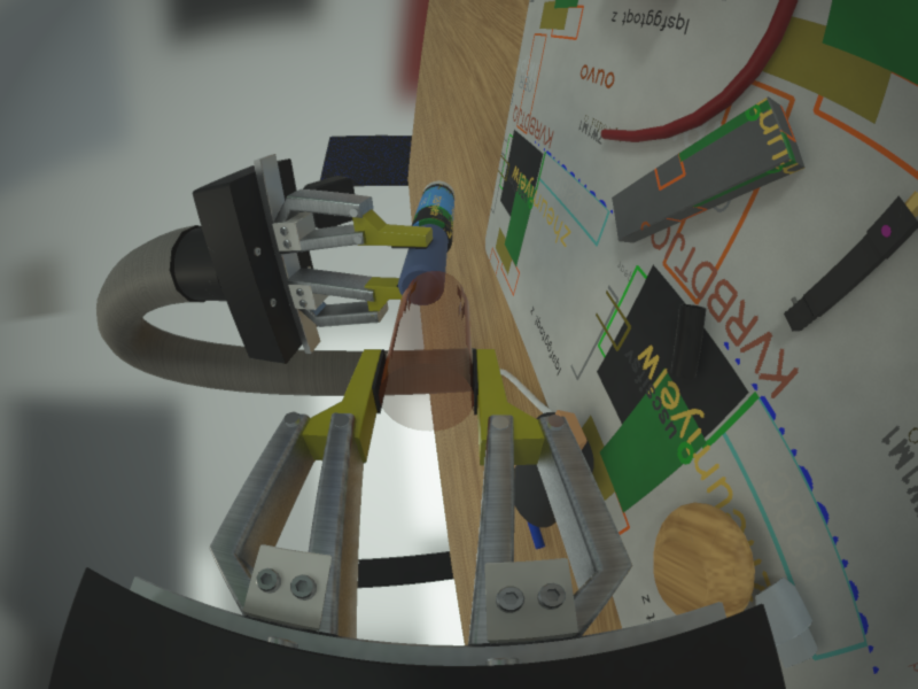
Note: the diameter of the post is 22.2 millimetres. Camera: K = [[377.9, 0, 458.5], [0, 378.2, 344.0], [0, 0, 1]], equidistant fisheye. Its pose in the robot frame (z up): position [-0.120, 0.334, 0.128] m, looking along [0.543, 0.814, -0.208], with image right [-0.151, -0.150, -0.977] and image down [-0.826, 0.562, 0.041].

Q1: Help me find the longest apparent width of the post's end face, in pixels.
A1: 38
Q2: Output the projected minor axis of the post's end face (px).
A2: 33
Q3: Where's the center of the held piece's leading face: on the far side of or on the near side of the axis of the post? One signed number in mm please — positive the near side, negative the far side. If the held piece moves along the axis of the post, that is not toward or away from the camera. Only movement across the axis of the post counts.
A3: 0
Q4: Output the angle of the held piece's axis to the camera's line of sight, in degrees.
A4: 29.3
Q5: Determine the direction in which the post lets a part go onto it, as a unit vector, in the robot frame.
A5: [0.93, 0.31, -0.19]
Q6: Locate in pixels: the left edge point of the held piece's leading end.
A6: [406, 293]
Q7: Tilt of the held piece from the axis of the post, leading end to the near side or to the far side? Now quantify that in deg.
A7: 0.7 degrees to the far side
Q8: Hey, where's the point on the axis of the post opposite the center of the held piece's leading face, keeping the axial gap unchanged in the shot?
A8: [419, 294]
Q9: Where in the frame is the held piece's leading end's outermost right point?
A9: [464, 301]
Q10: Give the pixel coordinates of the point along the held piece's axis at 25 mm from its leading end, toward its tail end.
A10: [432, 327]
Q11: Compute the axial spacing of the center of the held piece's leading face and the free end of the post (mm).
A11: 6
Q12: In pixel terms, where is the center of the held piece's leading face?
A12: [435, 297]
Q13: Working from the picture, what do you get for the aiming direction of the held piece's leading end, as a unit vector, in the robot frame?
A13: [0.93, 0.32, -0.19]
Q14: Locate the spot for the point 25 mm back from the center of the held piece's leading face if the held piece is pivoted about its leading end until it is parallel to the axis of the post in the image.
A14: [432, 327]
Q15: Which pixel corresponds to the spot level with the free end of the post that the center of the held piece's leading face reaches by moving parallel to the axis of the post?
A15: [436, 290]
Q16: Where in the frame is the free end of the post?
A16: [420, 287]
